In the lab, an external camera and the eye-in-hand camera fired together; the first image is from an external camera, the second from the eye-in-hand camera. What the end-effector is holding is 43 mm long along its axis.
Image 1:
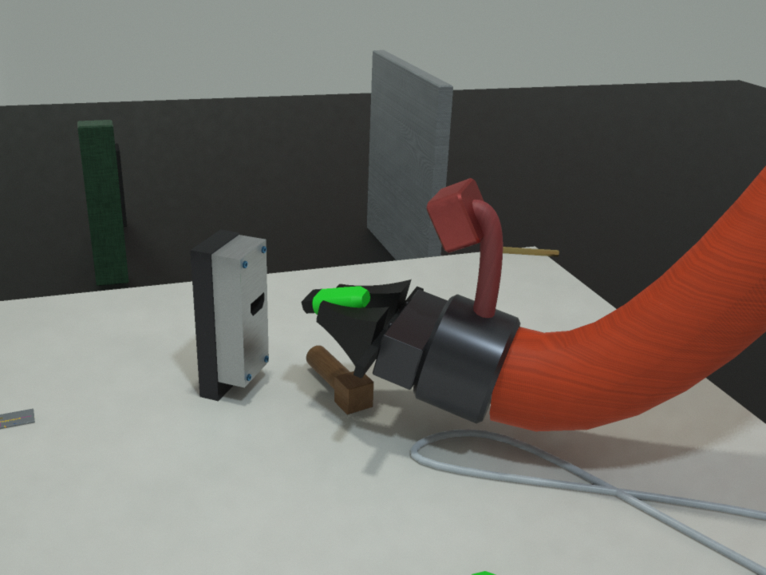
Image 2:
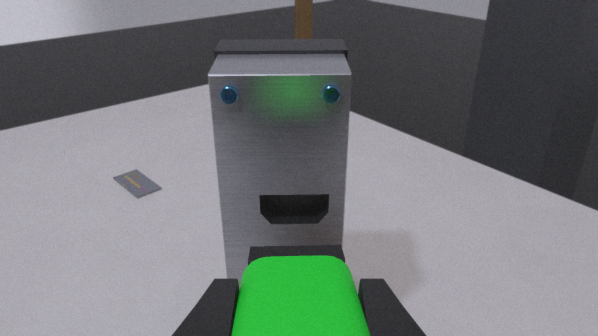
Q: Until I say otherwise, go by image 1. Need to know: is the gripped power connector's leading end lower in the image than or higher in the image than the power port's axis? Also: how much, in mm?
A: 8 mm higher
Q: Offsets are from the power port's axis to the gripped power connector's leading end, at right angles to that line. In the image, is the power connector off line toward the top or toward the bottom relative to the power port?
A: Toward the top
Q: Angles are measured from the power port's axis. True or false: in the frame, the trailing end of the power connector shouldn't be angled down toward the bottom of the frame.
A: False
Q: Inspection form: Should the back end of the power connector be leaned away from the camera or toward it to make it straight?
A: The back end should be leaned 6° away from the camera.
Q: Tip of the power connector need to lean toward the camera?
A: Yes
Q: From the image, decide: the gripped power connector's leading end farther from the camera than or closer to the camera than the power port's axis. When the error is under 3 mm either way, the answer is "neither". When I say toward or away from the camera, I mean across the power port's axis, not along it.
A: Closer
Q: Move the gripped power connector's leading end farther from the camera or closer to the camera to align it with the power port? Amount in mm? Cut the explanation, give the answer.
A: 4 mm farther
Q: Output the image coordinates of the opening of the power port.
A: (257, 304)
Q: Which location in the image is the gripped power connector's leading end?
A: (308, 302)
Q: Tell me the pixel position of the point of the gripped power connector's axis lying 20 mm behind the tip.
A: (335, 300)
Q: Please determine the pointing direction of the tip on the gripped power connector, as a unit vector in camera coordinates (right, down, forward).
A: [-0.93, 0.06, 0.36]
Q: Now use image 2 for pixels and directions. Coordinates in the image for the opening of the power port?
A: (294, 209)
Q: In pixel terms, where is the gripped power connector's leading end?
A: (295, 265)
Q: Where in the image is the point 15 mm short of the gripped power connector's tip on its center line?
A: (297, 298)
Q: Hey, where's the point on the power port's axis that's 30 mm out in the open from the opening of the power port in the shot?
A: (295, 273)
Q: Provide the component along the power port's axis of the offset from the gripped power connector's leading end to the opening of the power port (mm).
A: 39
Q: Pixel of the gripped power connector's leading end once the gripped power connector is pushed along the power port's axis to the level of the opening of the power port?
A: (294, 183)
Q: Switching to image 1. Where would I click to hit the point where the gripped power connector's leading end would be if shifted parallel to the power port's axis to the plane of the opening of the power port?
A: (257, 292)
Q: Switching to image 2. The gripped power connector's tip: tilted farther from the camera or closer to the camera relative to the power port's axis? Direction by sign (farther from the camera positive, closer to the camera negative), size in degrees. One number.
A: 14
